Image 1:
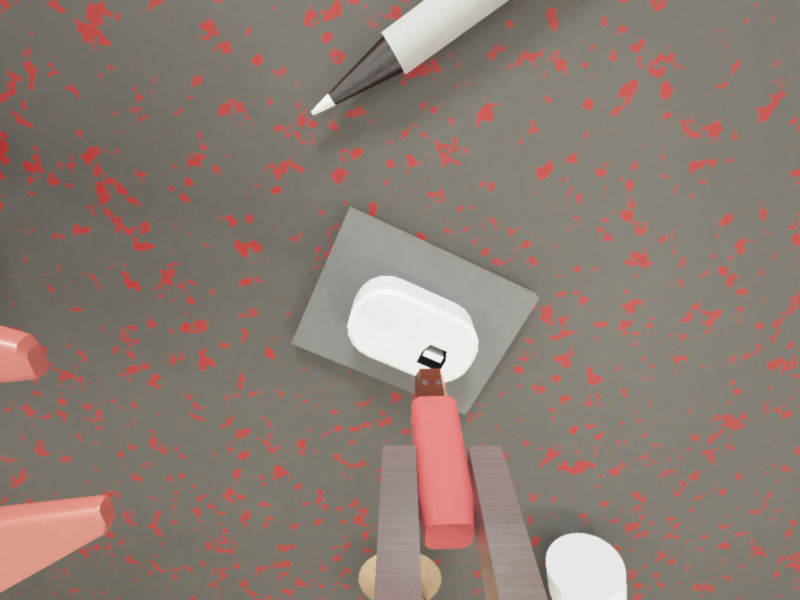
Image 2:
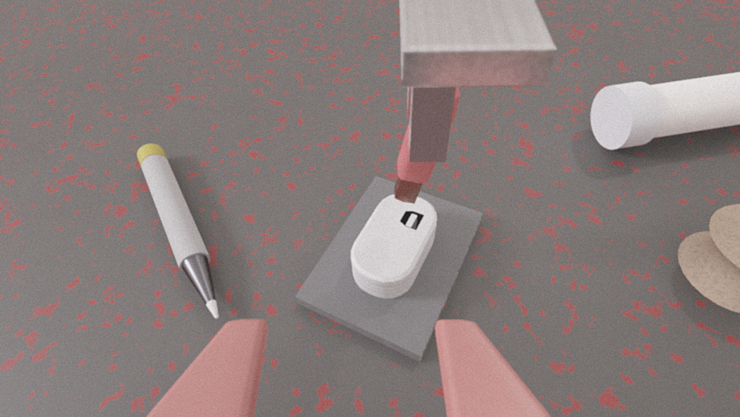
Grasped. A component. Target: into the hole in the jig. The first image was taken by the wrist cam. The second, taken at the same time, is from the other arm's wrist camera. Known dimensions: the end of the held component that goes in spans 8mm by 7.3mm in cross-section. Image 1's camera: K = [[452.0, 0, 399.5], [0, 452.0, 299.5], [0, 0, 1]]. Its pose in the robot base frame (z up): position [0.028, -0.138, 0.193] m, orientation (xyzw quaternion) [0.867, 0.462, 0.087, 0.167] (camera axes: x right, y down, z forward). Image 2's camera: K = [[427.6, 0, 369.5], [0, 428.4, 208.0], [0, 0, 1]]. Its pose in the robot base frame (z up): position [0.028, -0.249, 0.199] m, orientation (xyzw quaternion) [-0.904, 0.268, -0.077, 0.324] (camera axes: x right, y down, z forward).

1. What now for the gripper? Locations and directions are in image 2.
Tilt the component's rear end 12.2 degrees to the left and 3.2 degrees toward the viewer, pivoting on its tip. Twist it 25.1 degrees clockwise, as seen from its rear end. Shift the component 3.2 mm to the right and 2.6 mm away from the viewer. Then slide it straight in.
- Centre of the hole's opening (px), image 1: [433, 357]
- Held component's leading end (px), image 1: [429, 377]
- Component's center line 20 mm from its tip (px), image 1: [436, 434]
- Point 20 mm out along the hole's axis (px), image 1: [437, 392]
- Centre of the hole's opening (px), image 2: [411, 219]
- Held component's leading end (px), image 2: [404, 194]
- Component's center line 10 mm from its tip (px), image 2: [411, 174]
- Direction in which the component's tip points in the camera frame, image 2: [-0.18, 0.64, 0.74]
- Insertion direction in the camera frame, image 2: [0.03, 0.63, 0.78]
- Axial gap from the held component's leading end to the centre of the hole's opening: 17.6 mm
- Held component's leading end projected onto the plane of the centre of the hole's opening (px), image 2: [402, 224]
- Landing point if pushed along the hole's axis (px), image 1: [426, 348]
